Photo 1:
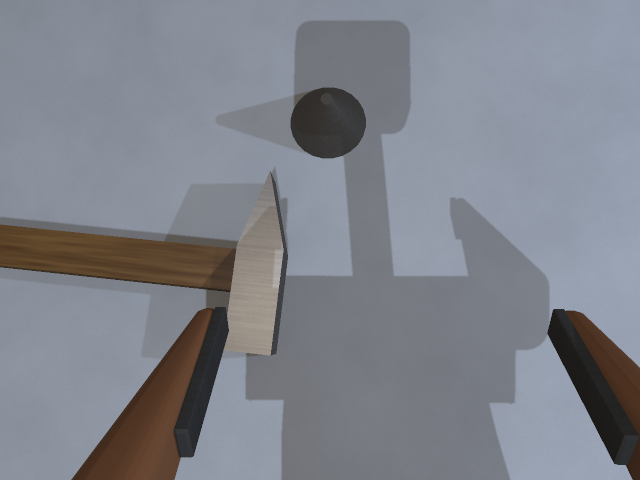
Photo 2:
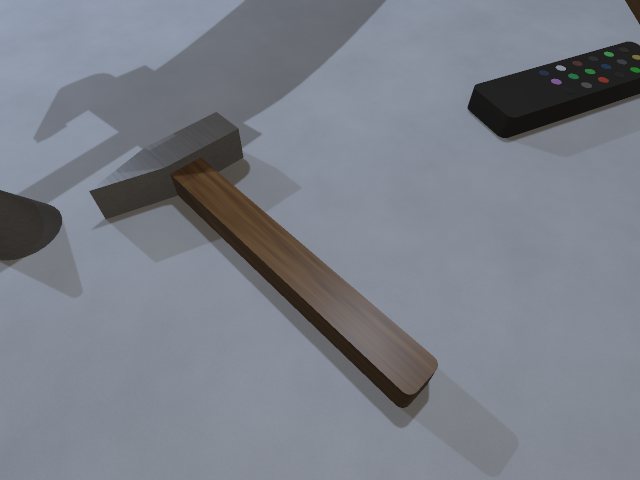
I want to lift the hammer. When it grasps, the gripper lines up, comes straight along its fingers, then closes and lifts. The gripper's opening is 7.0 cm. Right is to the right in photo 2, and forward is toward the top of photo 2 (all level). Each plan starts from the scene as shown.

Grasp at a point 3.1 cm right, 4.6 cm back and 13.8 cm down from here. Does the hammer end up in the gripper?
Yes.

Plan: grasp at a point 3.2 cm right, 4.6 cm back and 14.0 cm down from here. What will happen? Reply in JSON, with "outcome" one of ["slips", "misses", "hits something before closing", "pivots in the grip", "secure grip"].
{"outcome": "secure grip"}

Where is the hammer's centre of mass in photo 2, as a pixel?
(191, 170)

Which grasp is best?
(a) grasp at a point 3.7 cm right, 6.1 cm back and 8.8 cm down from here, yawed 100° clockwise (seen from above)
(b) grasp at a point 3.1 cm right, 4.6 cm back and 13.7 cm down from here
(b)

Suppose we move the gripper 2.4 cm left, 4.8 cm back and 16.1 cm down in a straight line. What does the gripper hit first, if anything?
The hammer

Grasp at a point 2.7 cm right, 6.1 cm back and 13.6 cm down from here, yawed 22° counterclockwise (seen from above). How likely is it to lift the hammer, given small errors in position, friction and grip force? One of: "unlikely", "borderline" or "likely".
borderline

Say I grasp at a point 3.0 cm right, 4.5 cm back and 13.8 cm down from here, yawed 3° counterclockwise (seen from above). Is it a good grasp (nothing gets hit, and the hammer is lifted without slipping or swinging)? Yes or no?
Yes

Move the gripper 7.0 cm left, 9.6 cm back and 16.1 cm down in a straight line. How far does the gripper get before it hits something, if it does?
About 18.8 cm
